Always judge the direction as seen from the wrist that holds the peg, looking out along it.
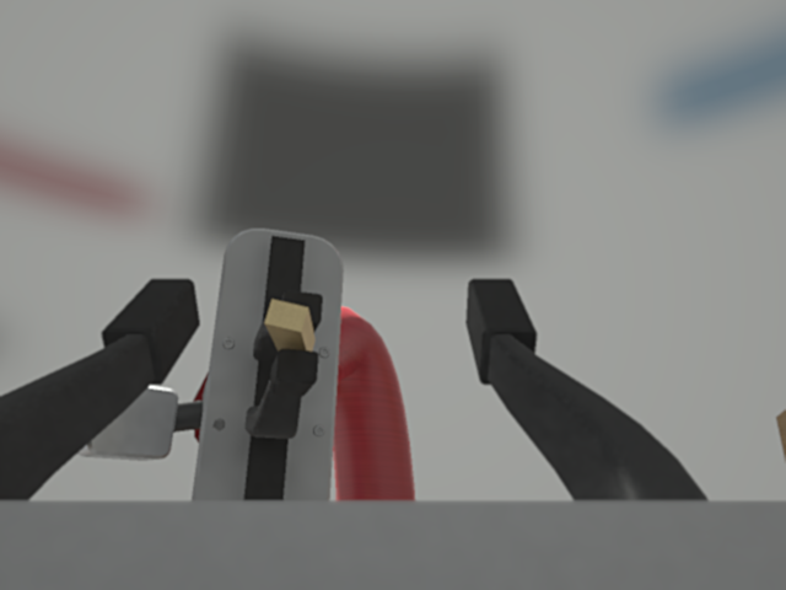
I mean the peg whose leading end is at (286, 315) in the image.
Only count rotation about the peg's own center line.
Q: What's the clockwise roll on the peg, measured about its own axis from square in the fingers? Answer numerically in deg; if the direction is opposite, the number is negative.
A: -11
